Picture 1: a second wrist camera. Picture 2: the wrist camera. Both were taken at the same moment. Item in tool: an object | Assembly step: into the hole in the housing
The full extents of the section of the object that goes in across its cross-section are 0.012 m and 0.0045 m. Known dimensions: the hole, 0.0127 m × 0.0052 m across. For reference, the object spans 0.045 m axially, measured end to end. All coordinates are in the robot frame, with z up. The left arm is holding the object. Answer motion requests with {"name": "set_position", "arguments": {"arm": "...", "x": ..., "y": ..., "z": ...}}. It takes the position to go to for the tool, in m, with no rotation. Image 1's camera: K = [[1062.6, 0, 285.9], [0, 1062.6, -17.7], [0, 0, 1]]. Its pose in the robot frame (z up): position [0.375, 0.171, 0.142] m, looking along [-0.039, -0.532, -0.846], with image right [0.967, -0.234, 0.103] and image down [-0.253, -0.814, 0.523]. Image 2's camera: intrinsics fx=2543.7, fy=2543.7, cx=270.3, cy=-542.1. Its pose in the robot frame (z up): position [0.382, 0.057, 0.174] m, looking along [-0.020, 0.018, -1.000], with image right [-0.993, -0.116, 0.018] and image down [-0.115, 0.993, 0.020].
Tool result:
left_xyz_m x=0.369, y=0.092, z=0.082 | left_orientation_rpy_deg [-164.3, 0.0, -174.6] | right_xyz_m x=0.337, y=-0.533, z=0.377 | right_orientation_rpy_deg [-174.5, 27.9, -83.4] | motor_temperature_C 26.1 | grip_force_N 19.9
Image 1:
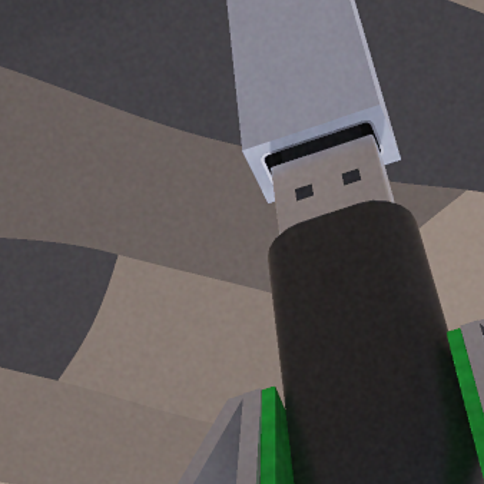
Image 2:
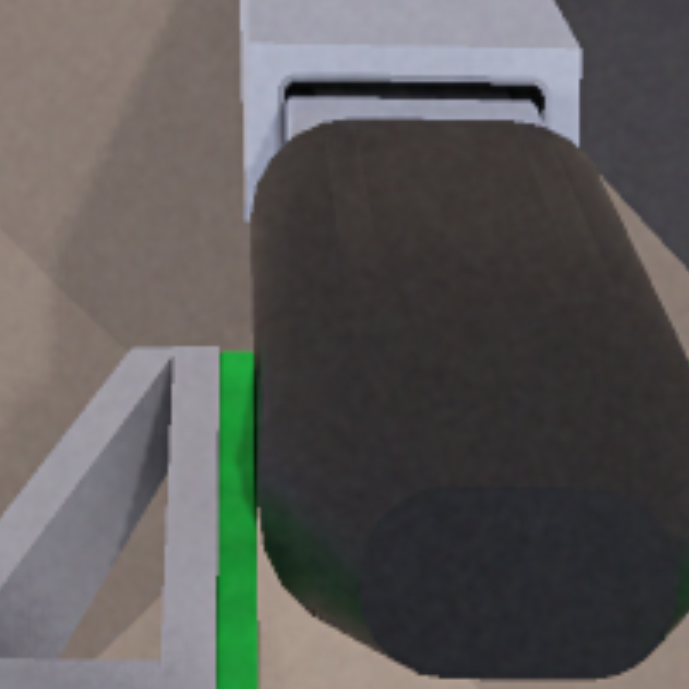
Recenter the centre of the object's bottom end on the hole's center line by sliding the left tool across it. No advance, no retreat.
{"name": "set_position", "arguments": {"arm": "left", "x": 0.369, "y": 0.092, "z": 0.082}}
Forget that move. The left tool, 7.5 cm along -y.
{"name": "set_position", "arguments": {"arm": "left", "x": 0.369, "y": 0.017, "z": 0.082}}
